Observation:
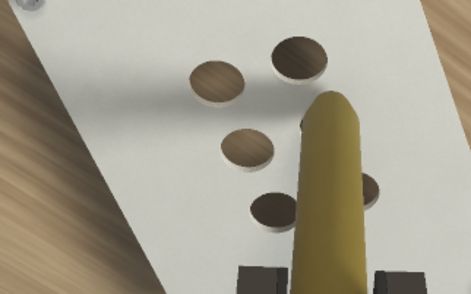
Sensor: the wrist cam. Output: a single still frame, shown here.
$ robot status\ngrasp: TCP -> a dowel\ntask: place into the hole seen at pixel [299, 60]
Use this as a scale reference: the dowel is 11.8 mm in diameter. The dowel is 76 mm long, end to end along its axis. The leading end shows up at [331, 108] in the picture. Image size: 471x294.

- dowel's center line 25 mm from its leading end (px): [330, 174]
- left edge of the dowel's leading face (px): [312, 107]
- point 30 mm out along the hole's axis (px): [296, 154]
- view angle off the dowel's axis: 28°
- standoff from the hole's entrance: 3.6 mm
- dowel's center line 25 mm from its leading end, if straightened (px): [333, 190]
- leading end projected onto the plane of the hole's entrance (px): [331, 98]
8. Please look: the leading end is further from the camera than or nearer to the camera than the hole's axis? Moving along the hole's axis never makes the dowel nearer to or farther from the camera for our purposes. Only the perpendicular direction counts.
further
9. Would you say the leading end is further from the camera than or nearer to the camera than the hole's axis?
further
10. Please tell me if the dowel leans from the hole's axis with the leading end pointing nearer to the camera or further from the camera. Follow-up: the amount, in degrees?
8° further
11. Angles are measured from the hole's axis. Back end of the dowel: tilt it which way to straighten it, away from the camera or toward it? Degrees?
Away from the camera, 8°
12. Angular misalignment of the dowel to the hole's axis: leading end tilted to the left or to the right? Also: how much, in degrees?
1° right
